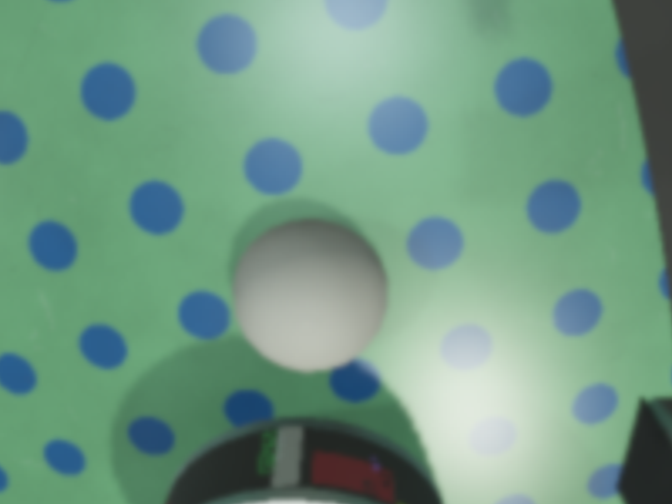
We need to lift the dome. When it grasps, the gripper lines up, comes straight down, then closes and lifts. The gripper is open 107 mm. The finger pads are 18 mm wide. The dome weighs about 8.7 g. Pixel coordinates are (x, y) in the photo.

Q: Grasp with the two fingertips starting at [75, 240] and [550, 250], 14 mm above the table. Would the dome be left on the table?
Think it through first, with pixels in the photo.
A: Way in: clear.
The fingers overlap it by 3 mm from their tips.
They meet a corner or a slope.
That's too steep for friction to hold.
Answer: Yes.
